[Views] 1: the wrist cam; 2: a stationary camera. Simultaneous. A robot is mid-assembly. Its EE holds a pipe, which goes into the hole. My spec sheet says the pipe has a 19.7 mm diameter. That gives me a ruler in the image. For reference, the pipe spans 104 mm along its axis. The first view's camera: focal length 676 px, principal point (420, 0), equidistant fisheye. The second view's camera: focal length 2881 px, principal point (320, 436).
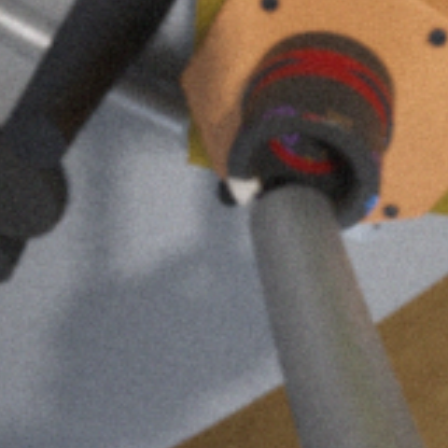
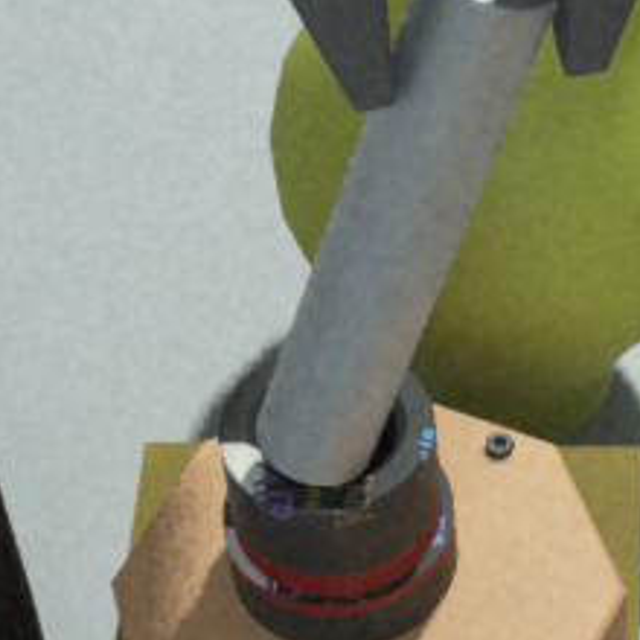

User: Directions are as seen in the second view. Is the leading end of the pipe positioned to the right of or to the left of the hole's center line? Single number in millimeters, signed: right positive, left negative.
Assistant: -2.4

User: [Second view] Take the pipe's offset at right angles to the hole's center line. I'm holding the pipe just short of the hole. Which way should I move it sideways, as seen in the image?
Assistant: Right.

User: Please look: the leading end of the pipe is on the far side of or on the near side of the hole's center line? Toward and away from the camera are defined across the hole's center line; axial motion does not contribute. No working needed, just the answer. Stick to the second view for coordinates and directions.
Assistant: near side

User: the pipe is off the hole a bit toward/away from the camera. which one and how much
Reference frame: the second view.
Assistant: toward, 7.3 mm

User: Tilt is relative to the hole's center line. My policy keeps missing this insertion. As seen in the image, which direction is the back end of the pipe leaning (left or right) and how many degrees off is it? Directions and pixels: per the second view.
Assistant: Right, 19 degrees

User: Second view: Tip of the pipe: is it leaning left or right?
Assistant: Left.

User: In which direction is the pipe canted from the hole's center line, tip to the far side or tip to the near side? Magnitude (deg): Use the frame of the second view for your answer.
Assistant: 0°
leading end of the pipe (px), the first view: (290, 219)
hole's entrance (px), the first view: (302, 180)
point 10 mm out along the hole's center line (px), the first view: (295, 208)
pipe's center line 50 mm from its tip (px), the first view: (343, 394)
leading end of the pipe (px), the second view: (313, 439)
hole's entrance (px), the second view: (326, 425)
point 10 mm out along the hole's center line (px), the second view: (321, 387)
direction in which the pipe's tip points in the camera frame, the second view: [-0.25, 0.64, 0.73]
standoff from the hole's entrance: 5.7 mm
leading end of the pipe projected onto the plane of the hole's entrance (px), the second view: (316, 461)
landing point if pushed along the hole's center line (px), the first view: (294, 203)
